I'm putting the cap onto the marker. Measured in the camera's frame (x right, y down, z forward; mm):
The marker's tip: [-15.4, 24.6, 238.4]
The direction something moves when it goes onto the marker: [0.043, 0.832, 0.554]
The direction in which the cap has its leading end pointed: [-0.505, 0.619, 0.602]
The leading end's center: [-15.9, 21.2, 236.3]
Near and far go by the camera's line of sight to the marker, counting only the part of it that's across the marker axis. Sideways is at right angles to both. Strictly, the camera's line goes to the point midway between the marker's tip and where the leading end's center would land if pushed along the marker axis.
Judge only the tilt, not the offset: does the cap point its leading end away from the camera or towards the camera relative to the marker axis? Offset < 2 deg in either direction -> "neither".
away
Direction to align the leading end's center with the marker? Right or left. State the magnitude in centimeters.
right, 0.02 cm
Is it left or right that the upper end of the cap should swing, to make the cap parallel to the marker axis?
left
